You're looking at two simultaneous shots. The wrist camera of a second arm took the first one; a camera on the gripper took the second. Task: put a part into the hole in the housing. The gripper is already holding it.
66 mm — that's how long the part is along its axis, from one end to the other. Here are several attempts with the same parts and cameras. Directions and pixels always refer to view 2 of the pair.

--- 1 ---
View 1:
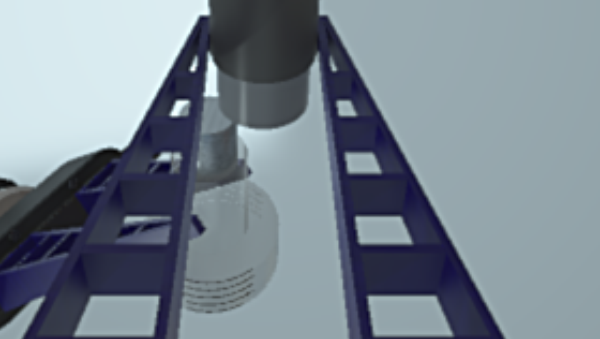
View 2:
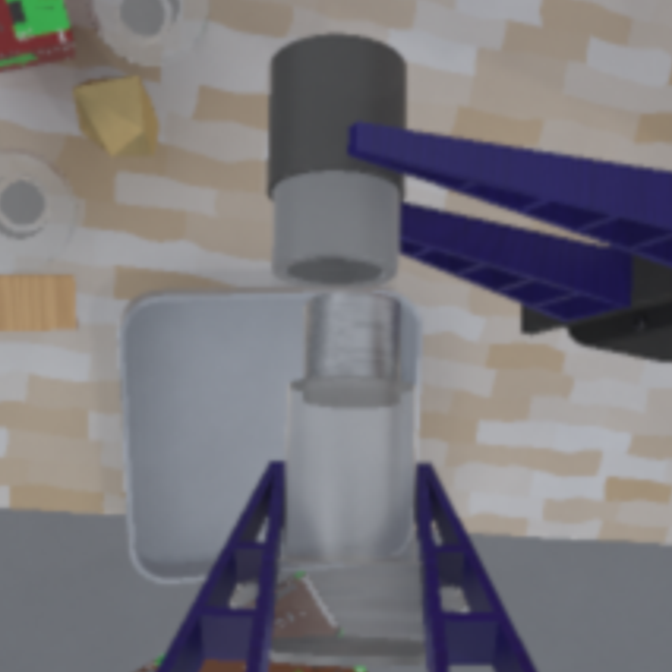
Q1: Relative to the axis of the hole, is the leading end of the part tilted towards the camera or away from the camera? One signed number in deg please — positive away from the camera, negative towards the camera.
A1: 0
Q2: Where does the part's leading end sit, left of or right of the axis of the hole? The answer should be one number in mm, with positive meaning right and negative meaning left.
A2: 3.8
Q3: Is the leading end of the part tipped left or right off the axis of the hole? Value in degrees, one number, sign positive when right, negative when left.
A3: 0
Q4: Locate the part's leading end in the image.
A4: (353, 302)
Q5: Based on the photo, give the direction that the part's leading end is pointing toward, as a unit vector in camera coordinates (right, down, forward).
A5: [0.02, -0.99, 0.11]

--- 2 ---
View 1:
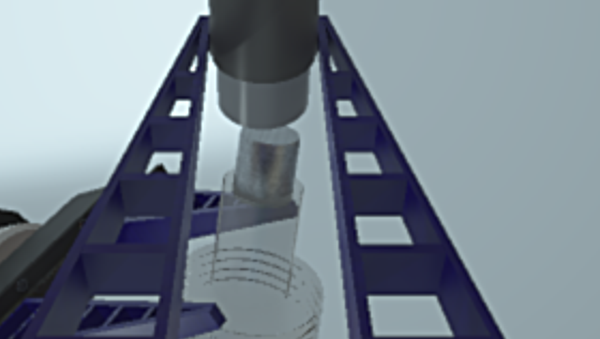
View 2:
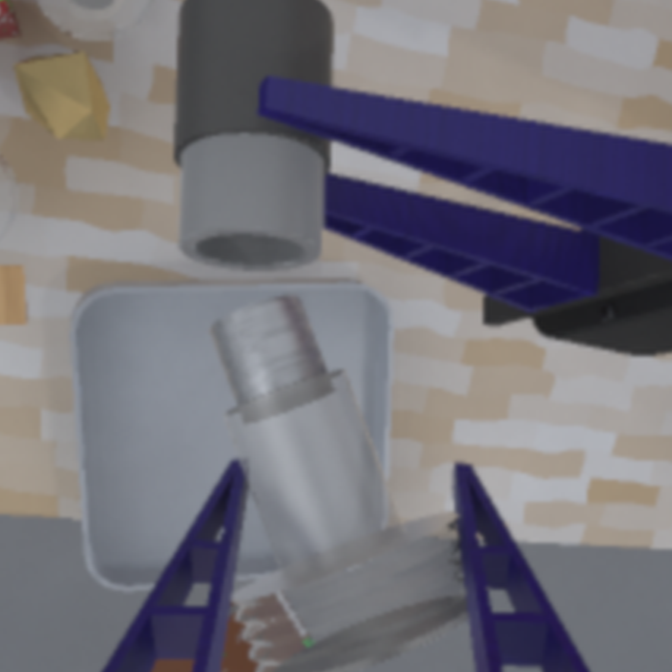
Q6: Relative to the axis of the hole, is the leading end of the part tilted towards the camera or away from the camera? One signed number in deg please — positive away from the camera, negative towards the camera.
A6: -2
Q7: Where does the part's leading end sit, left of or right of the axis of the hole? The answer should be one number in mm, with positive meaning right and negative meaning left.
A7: 1.0
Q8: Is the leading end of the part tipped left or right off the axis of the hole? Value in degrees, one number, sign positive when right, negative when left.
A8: -22
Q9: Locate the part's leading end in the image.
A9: (254, 312)
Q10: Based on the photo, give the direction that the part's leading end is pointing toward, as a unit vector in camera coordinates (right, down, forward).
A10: [-0.35, -0.94, 0.03]

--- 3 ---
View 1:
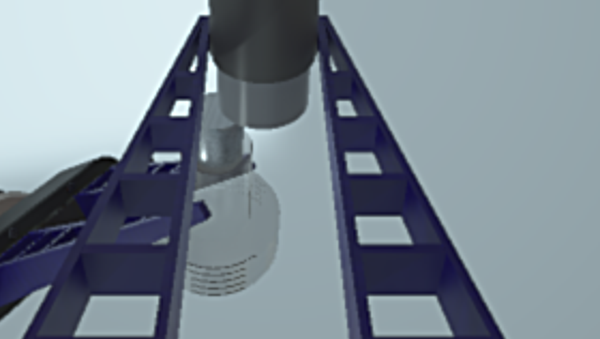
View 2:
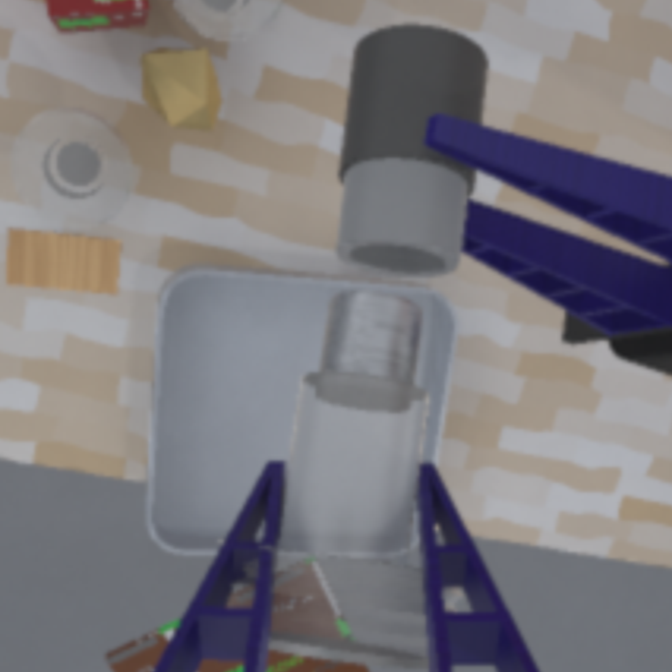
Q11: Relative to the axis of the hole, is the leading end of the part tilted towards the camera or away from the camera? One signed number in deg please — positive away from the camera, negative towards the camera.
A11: 2
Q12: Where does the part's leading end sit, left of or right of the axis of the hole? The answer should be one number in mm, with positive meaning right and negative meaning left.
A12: -3.0
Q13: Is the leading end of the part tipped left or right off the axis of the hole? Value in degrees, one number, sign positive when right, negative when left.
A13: 1
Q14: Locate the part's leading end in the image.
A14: (376, 305)
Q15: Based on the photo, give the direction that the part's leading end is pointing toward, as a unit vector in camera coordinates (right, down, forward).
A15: [0.14, -0.98, 0.14]

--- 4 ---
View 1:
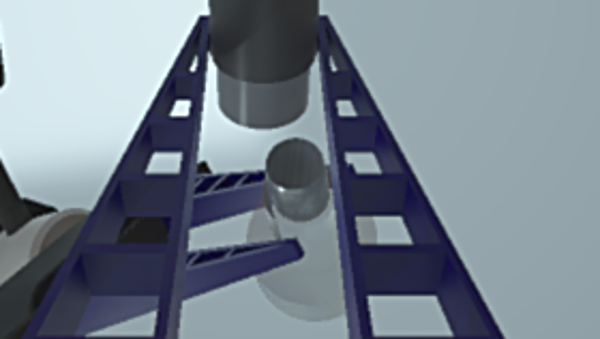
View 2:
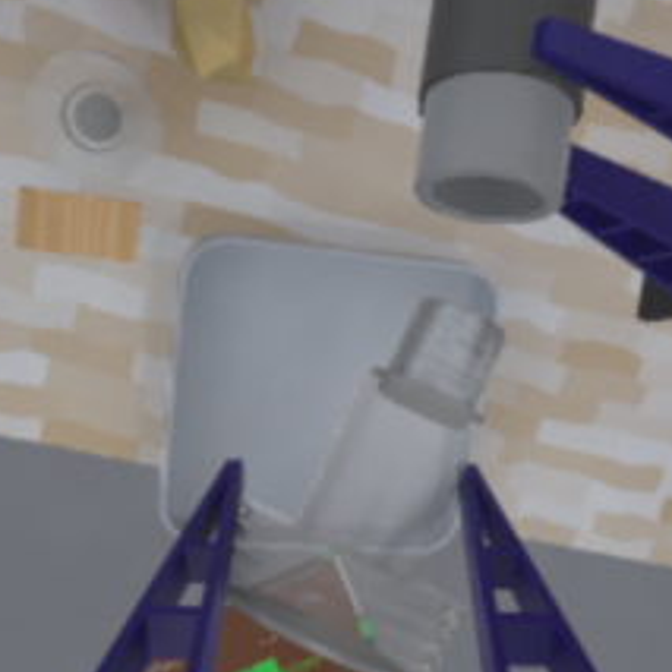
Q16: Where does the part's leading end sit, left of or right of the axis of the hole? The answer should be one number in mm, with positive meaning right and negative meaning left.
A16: -1.0
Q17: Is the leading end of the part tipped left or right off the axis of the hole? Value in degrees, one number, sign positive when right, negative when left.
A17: 17
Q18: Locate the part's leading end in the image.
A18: (463, 319)
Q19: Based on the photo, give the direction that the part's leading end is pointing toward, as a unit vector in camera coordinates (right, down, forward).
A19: [0.43, -0.90, 0.06]

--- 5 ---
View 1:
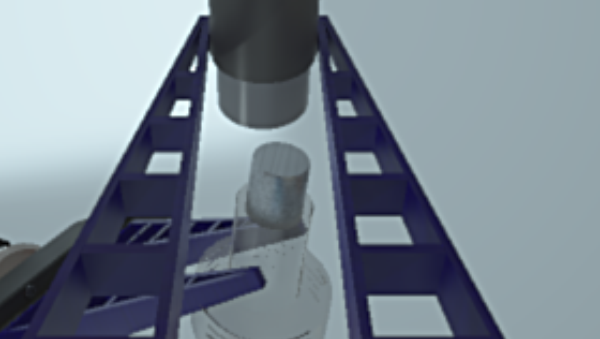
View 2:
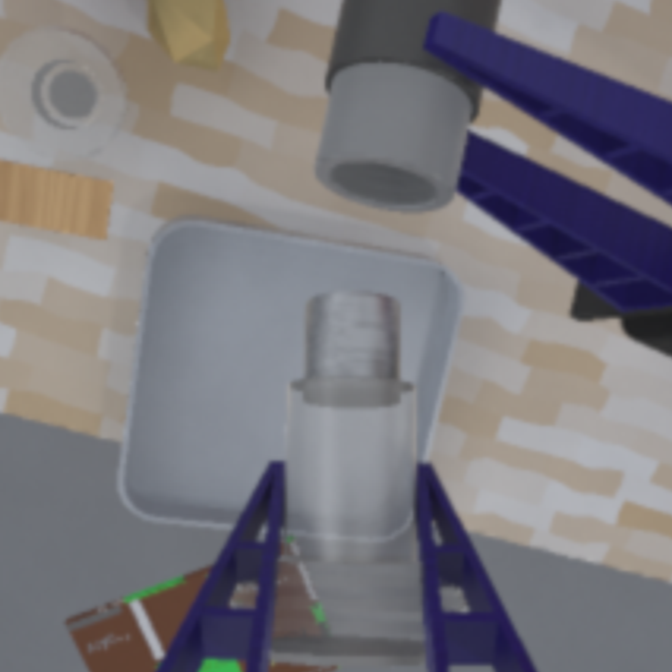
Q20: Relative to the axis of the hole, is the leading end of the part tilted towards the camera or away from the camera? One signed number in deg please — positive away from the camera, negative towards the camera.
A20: 1
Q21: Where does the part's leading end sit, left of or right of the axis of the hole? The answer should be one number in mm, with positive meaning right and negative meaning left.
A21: -1.0
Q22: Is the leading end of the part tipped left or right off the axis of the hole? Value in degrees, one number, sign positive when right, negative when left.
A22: -11
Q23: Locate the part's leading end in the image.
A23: (353, 302)
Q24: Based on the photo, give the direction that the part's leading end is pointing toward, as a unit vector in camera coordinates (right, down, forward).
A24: [0.02, -0.99, 0.11]

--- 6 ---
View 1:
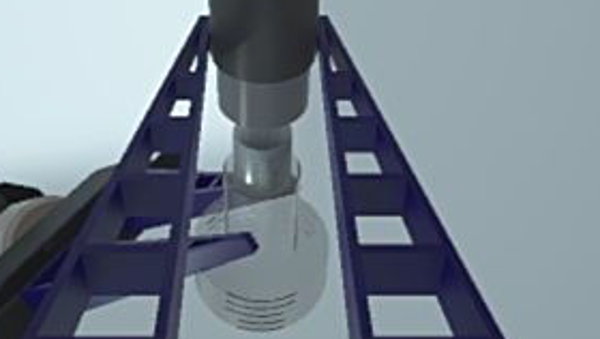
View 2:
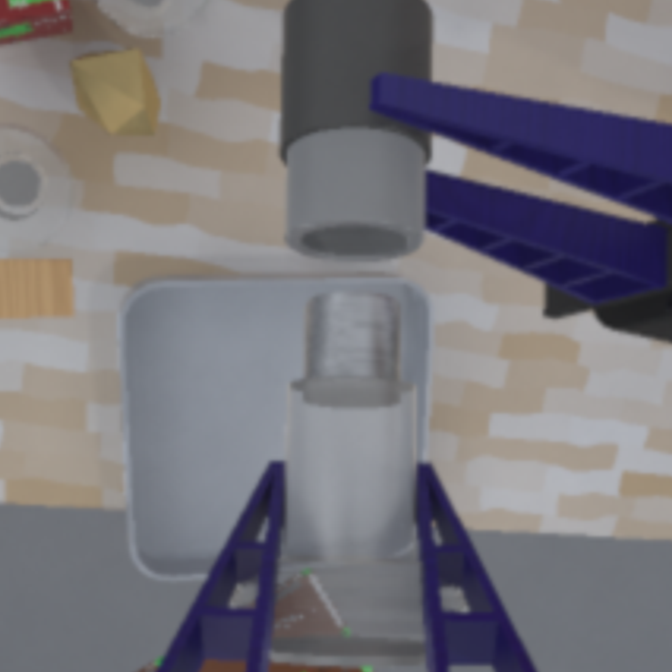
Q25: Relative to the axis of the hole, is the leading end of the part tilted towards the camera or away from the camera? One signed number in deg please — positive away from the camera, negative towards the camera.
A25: 0
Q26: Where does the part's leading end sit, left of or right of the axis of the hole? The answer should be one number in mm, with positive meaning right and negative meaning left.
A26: 0.0
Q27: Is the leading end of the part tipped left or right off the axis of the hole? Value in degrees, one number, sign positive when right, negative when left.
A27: 0
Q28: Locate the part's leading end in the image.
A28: (353, 302)
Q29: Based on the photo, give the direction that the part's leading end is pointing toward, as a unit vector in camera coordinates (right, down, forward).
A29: [0.02, -0.99, 0.11]
